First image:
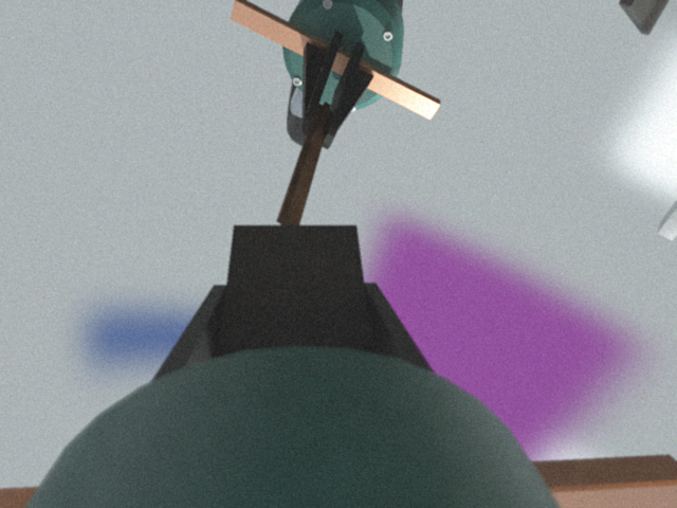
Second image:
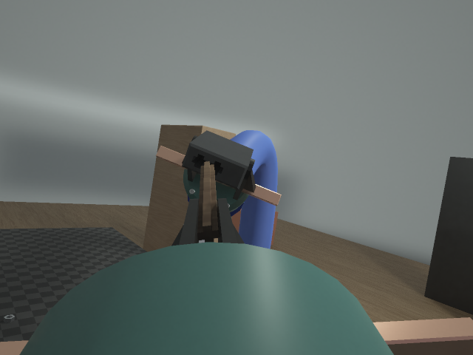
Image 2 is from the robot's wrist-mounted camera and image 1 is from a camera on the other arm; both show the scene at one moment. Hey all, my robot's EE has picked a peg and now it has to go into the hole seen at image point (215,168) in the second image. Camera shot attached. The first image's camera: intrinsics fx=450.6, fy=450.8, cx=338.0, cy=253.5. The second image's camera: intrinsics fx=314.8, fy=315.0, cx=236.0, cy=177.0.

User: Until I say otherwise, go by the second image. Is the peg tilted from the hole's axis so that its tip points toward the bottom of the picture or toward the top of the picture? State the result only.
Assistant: Up
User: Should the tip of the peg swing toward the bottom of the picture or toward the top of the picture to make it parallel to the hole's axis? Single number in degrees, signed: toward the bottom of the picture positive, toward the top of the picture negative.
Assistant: +2
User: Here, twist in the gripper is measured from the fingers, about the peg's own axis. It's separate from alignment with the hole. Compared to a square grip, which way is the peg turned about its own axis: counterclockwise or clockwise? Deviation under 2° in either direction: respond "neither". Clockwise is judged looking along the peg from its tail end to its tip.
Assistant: Counterclockwise
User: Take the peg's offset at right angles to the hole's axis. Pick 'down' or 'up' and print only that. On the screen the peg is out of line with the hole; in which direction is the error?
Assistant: up
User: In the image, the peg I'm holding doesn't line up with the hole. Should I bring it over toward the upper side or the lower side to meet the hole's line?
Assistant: lower
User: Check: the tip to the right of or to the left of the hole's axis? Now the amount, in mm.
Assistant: Left, 3.4 mm
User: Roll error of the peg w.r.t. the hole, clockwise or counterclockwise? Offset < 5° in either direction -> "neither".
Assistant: Counterclockwise
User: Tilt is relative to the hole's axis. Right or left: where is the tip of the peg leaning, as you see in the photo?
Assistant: left
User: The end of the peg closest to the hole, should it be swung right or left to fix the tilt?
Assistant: It should be swung right.
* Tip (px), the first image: x=287, y=224
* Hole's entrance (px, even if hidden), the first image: x=299, y=238
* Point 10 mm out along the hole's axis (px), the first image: x=299, y=217
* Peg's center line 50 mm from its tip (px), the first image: x=312, y=144
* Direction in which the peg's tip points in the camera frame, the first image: [-0.13, 0.71, -0.69]
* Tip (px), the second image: x=207, y=167
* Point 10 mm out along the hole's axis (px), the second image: x=212, y=172
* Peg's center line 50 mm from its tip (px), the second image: x=208, y=201
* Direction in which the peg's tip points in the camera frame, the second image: [-0.09, -0.33, 0.94]
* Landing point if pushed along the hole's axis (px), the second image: x=210, y=164
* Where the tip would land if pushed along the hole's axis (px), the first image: x=287, y=240
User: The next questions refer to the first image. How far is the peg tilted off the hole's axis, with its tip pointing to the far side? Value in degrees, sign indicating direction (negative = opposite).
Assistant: -2
